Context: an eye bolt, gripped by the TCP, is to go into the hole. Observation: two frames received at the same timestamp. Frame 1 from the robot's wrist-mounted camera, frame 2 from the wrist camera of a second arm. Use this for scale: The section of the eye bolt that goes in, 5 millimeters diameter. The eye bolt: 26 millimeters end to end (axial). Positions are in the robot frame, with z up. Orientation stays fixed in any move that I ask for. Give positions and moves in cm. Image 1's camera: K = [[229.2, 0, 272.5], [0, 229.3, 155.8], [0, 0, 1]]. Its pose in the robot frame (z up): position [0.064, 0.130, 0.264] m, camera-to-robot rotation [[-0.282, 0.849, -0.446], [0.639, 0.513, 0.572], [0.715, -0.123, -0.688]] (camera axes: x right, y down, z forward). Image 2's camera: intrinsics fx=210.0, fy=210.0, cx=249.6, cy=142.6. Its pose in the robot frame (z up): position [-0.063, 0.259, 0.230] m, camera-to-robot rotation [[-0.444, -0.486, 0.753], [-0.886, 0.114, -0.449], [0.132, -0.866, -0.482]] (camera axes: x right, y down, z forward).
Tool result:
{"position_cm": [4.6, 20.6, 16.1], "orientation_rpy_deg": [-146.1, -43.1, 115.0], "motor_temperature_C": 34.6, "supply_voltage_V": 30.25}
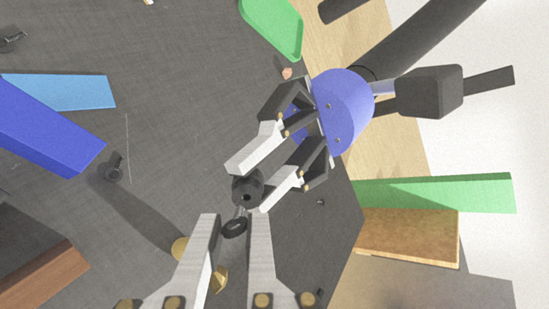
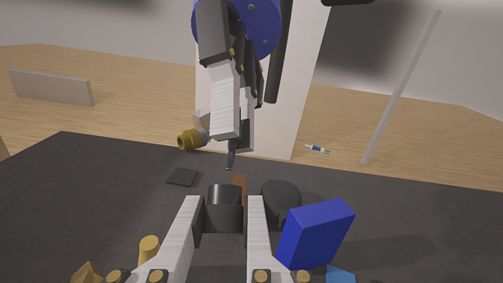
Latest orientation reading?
[-146.1, -43.1, 115.0]

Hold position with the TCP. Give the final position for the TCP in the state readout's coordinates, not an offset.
[4.6, 20.6, 16.1]
